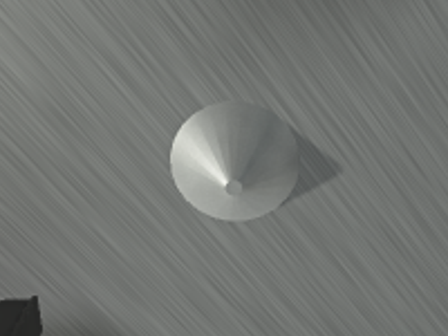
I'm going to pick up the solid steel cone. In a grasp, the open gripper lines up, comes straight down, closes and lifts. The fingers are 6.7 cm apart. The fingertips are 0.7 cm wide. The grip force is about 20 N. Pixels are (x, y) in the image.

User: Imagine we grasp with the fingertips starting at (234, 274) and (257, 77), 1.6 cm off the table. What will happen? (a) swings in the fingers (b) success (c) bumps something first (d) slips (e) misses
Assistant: d
